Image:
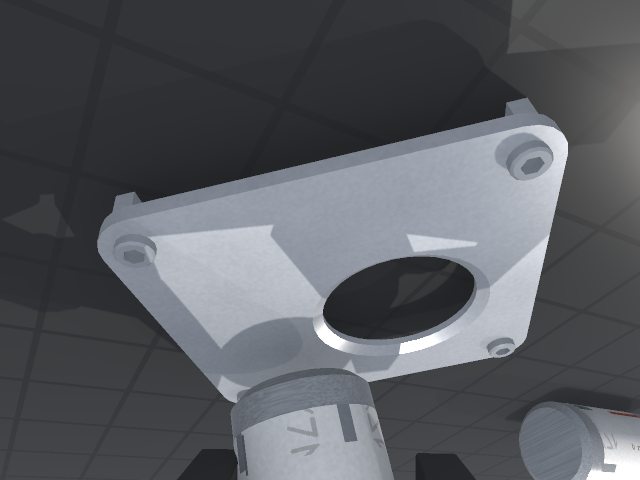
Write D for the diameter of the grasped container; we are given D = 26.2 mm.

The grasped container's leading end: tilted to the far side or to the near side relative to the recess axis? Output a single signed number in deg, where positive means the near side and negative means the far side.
8
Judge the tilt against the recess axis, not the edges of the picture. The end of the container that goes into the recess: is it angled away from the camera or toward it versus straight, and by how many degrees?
Toward the camera, 8°
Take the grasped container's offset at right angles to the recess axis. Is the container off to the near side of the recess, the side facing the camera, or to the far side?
far
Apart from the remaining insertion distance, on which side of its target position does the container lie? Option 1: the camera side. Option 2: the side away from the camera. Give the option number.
2
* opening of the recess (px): (401, 311)
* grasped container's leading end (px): (299, 391)
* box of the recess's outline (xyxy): [323, 262, 478, 351]
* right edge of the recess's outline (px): (478, 298)
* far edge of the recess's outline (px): (401, 349)
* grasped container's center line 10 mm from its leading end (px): (309, 446)
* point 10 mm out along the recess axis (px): (414, 361)
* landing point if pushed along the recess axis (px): (295, 354)
